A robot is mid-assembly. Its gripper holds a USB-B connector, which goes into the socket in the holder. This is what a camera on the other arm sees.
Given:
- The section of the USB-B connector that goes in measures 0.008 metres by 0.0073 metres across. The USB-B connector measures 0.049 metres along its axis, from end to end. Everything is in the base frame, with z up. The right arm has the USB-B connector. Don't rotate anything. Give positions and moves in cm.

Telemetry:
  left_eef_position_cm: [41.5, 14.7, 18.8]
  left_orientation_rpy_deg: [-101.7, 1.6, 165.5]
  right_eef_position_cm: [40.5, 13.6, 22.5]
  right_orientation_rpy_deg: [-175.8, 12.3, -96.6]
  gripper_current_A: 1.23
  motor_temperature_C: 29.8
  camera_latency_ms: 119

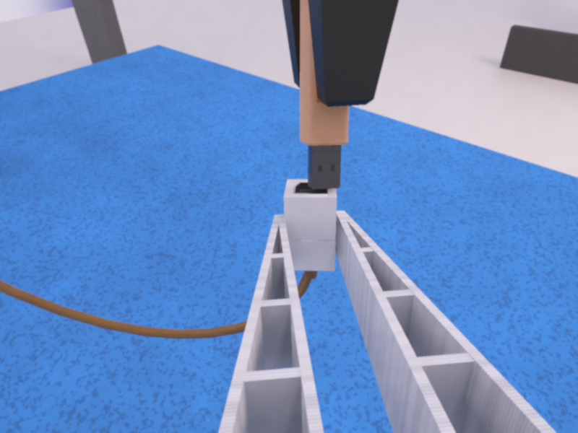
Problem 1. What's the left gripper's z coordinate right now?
18.8
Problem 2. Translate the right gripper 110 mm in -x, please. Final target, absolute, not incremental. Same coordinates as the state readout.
[29.5, 13.6, 22.5]
